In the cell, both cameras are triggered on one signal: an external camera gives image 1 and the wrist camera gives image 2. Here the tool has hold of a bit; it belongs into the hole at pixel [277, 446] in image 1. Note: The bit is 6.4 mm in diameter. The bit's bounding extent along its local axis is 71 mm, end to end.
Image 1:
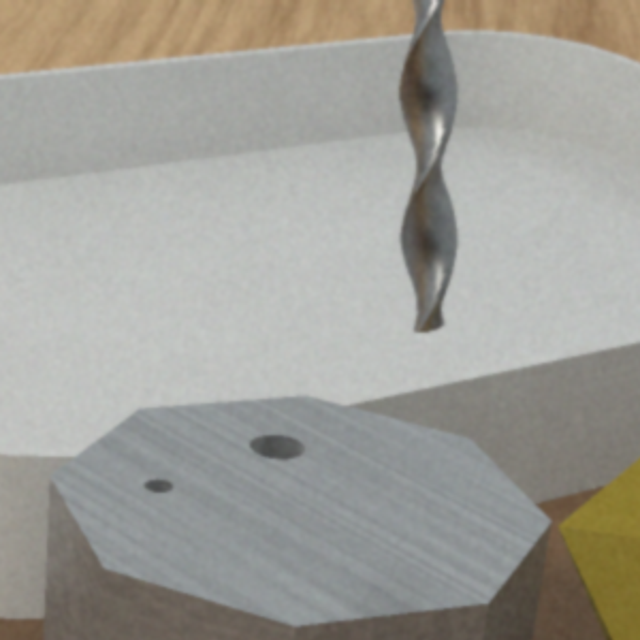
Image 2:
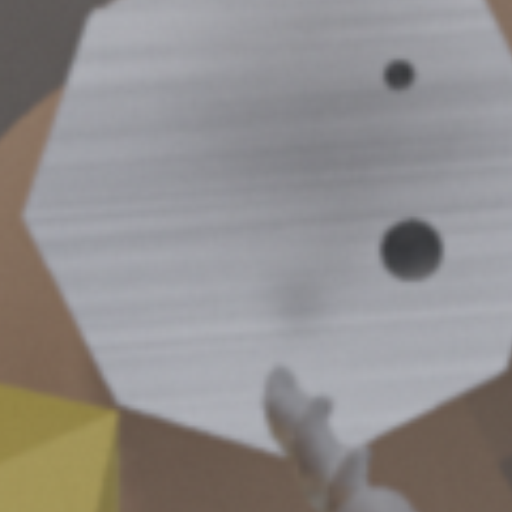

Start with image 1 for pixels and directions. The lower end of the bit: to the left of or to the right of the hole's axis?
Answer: right
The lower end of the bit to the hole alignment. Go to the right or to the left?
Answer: left
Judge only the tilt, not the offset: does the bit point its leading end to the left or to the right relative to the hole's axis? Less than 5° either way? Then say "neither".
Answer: right
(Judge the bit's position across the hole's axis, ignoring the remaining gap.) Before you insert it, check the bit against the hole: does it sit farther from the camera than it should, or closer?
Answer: Closer
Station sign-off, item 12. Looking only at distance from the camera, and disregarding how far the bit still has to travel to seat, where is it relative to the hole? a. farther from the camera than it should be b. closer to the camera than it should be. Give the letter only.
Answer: b
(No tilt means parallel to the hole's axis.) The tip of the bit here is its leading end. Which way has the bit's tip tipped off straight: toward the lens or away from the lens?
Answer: Toward the lens, by 8°.
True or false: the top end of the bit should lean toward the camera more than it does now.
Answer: True
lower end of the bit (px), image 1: (429, 326)
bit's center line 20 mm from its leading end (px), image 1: (428, 150)
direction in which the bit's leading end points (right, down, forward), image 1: [0.03, 0.95, 0.32]
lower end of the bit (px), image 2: (288, 394)
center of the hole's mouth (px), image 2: (411, 250)
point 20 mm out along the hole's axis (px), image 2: (421, 290)
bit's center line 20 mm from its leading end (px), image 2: (326, 455)
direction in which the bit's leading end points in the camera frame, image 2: [-0.24, 0.00, 0.97]
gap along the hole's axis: 18.2 mm
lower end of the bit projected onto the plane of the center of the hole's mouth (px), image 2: (291, 348)
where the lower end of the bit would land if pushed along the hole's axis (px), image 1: (411, 470)
